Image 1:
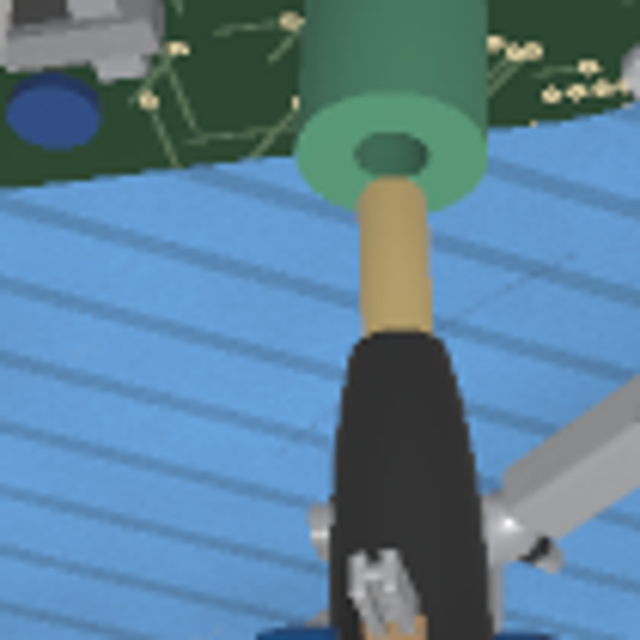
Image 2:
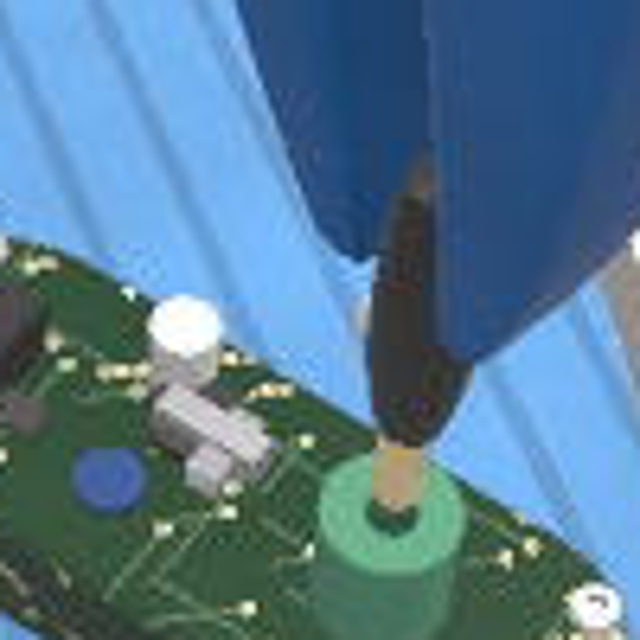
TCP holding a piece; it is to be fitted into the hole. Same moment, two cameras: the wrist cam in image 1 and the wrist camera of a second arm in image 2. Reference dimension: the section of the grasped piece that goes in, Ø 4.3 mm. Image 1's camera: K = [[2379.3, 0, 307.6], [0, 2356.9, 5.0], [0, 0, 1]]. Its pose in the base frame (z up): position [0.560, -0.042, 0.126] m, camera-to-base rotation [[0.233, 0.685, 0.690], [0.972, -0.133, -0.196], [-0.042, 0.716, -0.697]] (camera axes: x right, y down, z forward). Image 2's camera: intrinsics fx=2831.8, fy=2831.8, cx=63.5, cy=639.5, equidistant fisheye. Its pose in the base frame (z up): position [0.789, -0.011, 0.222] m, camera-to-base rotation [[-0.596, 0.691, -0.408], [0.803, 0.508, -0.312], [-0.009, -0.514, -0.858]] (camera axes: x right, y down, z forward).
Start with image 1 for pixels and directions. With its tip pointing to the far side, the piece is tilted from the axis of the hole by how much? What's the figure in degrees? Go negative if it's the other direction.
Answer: -2.8
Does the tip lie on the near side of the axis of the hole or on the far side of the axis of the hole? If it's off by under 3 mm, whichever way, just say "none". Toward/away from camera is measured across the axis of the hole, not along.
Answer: none
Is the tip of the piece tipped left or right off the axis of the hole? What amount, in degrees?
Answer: Left, 3.1 deg
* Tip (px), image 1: (391, 194)
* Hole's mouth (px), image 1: (391, 156)
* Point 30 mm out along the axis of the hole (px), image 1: (381, 575)
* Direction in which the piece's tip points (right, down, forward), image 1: [-0.01, -0.75, 0.66]
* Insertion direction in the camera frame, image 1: [0.04, -0.72, 0.70]
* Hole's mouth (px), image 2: (391, 511)
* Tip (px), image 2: (395, 490)
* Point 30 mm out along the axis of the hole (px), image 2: (427, 287)
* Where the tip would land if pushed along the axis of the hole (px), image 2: (392, 512)
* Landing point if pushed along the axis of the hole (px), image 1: (392, 156)
